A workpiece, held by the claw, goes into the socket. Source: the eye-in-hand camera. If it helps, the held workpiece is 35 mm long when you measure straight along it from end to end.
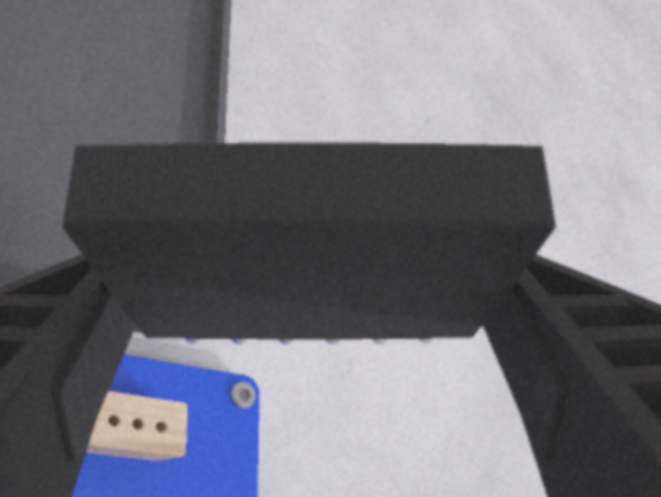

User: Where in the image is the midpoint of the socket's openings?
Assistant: (102, 418)

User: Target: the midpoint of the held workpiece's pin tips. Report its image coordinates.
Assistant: (309, 336)

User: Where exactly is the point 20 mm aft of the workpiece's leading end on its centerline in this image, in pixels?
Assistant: (309, 269)

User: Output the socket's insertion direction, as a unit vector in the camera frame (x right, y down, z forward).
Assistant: [-0.55, 0.34, 0.76]

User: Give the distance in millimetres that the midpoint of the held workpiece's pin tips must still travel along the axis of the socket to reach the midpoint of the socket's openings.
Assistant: 73.2 mm

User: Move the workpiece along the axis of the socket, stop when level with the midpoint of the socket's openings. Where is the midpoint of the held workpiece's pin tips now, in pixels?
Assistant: (102, 418)

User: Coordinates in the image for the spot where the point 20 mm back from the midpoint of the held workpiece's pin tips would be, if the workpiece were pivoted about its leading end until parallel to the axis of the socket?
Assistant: (436, 282)

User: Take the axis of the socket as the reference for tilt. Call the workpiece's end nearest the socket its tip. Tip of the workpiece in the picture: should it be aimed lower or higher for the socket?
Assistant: higher

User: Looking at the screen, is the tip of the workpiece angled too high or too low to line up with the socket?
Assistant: Too low

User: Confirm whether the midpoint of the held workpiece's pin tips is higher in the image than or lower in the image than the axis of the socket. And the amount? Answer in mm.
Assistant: 0.1 mm lower

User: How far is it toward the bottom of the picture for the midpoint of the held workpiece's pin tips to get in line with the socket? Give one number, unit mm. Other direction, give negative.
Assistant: -0.1

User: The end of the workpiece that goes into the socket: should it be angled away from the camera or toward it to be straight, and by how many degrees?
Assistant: Toward the camera, 31°
